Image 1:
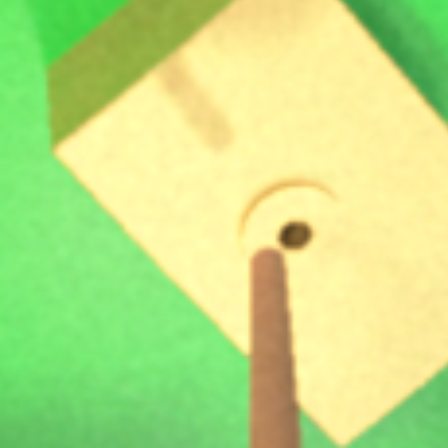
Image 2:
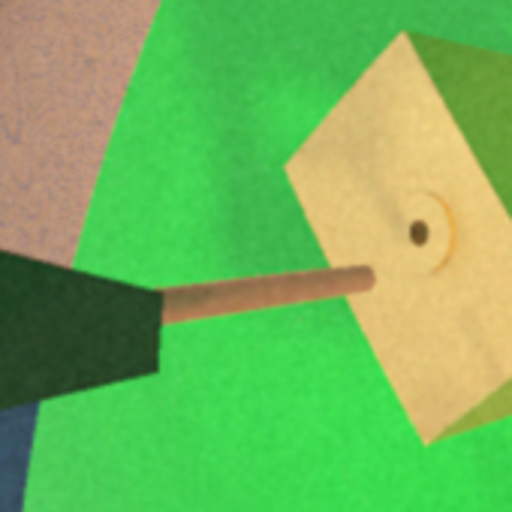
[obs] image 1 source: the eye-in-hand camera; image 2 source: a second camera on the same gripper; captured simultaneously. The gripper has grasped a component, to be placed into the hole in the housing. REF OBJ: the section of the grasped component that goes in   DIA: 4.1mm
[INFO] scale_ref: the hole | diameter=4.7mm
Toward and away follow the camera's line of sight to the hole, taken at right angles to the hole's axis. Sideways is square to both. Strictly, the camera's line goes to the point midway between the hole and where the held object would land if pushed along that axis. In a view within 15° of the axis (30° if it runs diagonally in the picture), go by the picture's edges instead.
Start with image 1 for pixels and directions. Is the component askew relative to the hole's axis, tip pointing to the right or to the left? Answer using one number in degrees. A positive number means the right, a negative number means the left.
9
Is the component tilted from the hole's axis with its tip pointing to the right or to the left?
right
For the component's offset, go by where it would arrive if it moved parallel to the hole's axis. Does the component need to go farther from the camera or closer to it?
Farther from the camera, by 8.6 mm.
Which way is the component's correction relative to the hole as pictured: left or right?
Right
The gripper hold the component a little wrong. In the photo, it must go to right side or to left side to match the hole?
Right side
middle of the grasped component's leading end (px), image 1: [267, 262]
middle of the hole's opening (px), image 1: [295, 235]
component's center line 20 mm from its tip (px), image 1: [271, 342]
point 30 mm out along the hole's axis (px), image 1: [357, 330]
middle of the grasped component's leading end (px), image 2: [365, 278]
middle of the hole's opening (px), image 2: [419, 232]
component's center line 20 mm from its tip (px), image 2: [280, 289]
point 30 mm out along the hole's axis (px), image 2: [286, 239]
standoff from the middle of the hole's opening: 21.0 mm
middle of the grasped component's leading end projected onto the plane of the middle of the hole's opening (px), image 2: [453, 268]
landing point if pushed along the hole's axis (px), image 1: [235, 202]
